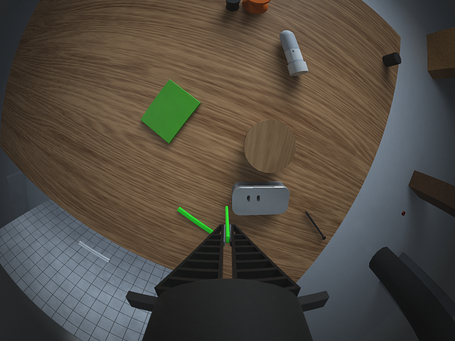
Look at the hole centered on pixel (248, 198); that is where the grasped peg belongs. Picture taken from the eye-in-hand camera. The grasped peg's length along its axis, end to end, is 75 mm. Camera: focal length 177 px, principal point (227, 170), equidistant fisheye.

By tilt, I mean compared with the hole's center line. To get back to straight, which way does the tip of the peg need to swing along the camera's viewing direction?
Toward the camera

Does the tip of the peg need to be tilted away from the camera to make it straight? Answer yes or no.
no

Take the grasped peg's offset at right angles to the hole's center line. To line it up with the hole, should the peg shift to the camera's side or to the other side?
the camera's side

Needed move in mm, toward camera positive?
9 mm

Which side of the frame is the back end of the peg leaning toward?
Right

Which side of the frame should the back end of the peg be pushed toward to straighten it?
Left

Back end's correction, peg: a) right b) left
b

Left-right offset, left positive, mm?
28 mm
